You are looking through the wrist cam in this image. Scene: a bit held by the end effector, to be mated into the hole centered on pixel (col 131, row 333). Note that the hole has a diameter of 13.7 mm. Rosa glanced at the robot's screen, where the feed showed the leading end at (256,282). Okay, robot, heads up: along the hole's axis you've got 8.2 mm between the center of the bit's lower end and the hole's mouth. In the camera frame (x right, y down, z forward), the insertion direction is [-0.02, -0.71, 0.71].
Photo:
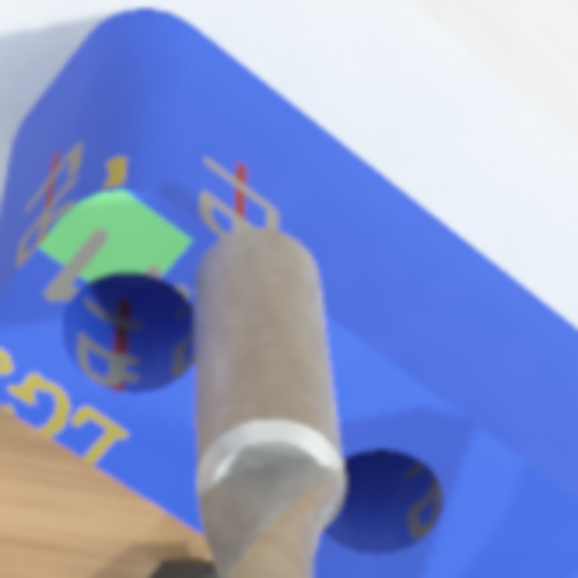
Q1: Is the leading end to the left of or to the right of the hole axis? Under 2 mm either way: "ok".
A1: Right
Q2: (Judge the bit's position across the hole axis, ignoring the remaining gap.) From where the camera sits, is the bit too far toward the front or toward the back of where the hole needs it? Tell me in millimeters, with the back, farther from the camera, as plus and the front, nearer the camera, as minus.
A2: -11.2 mm
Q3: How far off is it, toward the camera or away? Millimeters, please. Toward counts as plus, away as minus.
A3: +11.2 mm
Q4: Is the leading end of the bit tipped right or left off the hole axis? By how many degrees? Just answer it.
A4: 2 degrees left
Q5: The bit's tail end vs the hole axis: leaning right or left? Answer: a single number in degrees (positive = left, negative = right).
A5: -2
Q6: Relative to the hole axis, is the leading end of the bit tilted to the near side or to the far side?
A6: Far side
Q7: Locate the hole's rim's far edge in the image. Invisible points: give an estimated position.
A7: (130,393)
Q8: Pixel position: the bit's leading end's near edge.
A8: (260,234)
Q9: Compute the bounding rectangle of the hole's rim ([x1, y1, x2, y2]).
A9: [61, 271, 201, 393]
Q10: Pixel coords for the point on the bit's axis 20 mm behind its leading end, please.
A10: (264,388)
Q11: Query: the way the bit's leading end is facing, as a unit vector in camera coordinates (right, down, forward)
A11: [-0.05, -0.64, 0.76]
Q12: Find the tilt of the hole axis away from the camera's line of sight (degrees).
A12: 32
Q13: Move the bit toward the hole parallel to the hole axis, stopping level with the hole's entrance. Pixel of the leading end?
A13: (256,237)
